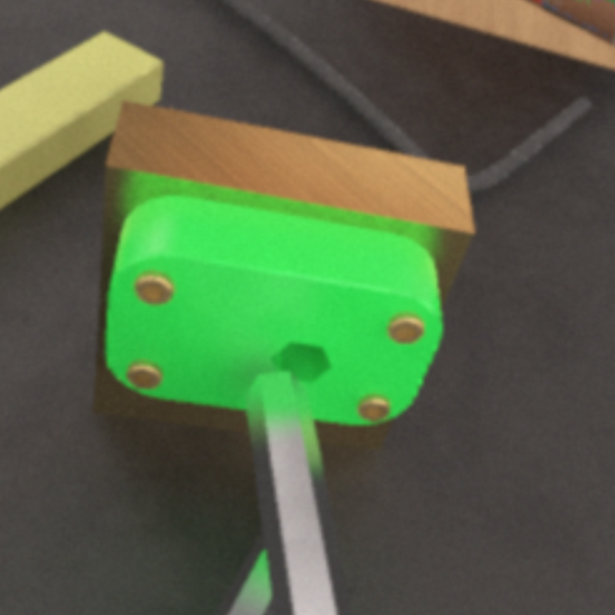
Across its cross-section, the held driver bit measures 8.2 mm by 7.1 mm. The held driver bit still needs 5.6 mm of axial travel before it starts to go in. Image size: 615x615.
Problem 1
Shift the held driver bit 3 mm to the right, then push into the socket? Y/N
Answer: No. Swing the held driver bit's back end 8° to the left and 8° further from the camera, pivoting on its tip. Turn it 13° clockwise, as seen from its back end. Then make that move, and push it straight in.
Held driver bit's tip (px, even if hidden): (275, 390)
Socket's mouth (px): (301, 362)
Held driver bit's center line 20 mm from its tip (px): (294, 500)
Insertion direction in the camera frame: [-0.02, -0.76, 0.65]
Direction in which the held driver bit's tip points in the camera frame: [-0.17, -0.66, 0.73]
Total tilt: 11°
